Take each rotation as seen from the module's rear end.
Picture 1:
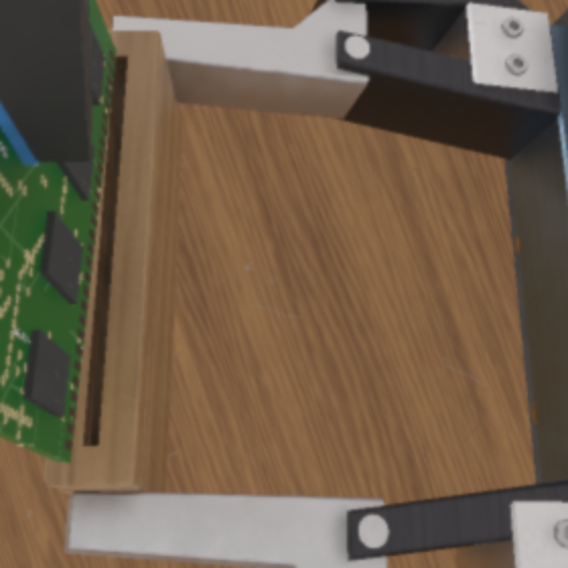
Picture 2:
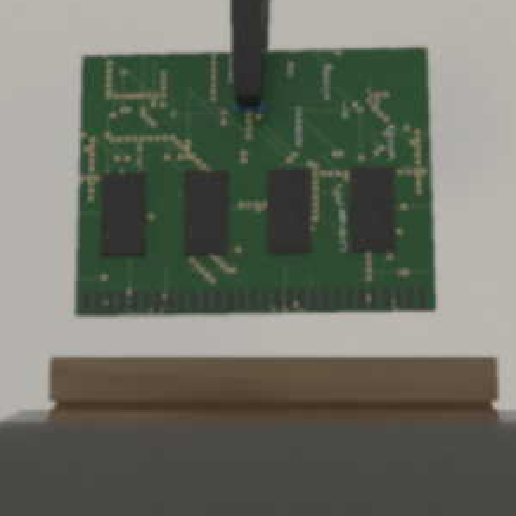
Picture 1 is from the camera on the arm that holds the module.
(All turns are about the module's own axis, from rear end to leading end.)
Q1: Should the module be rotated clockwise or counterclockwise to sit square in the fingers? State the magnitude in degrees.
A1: counterclockwise, 2°
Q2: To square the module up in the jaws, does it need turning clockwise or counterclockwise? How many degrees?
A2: counterclockwise, 2°
